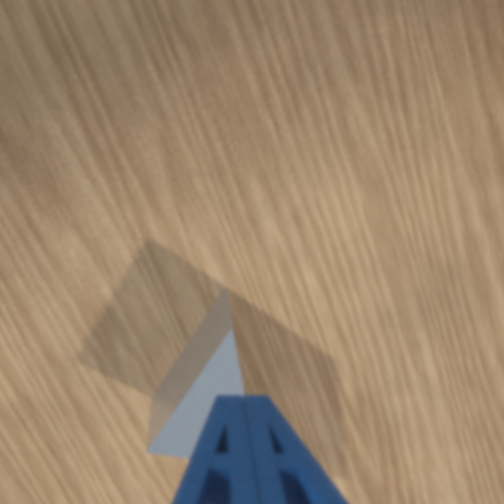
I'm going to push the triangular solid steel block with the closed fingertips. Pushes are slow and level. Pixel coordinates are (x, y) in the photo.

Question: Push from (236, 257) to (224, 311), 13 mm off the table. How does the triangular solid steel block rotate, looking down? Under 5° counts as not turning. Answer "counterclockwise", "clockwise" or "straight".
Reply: straight
